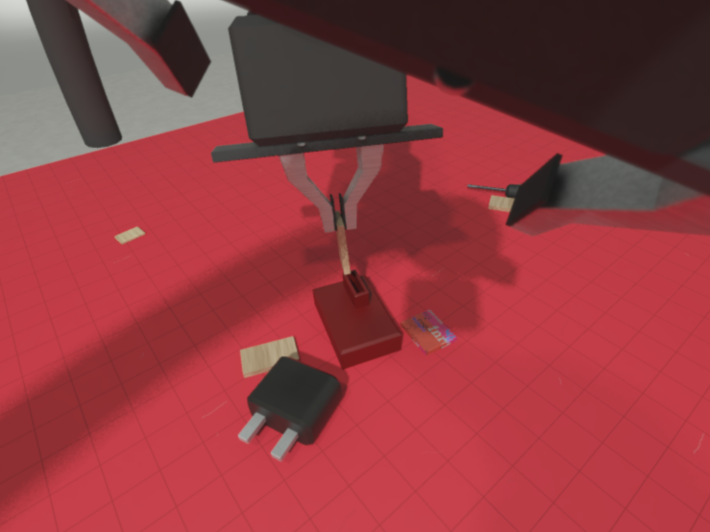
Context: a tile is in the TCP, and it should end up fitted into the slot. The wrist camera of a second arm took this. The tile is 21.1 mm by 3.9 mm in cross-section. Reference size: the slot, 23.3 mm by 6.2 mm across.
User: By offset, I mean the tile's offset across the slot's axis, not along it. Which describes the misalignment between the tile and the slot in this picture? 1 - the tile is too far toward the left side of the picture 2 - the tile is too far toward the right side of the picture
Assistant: 1

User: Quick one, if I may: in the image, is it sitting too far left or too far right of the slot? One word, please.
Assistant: left

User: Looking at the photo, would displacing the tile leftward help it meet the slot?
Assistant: No

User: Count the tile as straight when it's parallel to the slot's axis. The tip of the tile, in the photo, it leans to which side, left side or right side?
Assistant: right

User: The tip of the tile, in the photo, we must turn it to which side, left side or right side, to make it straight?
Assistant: left

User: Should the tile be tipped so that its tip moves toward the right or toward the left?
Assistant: Its tip should move toward the left.

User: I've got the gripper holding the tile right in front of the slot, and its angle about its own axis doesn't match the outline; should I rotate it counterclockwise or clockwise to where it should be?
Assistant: Rotate it 10° counterclockwise.

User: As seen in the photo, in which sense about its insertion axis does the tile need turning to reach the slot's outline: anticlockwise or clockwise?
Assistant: anticlockwise

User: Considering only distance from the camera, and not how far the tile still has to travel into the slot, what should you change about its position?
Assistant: Move it farther from the camera

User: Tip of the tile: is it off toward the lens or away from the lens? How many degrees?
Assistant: Toward the lens, 4°

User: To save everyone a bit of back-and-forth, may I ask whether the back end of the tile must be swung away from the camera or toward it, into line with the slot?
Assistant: Toward

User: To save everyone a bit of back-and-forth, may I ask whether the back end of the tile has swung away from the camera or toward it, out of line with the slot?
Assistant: Away
